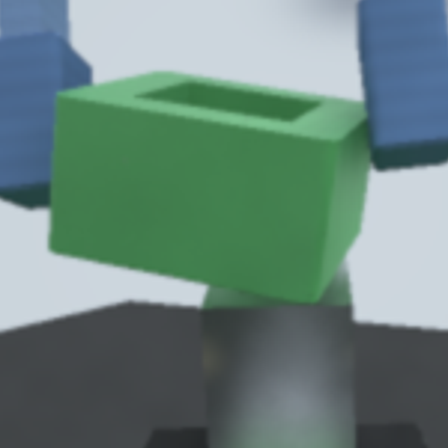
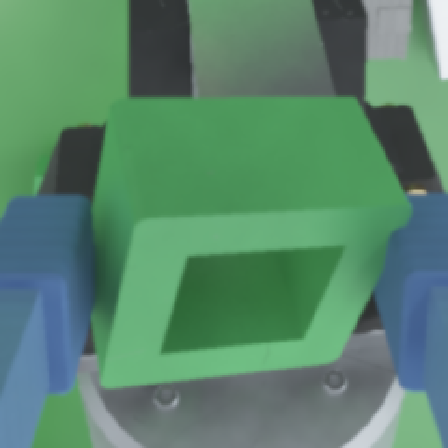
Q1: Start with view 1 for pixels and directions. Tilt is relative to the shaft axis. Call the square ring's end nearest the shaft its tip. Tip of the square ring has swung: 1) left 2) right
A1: 1

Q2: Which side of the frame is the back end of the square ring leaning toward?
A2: Right

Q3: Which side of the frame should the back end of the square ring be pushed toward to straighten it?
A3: Left

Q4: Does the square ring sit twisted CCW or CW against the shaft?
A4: It sits twisted 13° CW.

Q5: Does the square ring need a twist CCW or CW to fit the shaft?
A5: It needs a 13° twist CCW.

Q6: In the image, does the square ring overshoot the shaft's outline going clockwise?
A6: Yes.

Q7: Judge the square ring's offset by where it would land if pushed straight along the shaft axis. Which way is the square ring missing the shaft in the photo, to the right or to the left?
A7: It's missing it to the left.

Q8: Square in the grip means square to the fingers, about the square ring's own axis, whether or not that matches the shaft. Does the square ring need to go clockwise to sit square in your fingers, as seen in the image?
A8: No

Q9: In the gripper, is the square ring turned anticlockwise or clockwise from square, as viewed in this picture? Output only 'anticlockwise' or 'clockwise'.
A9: clockwise
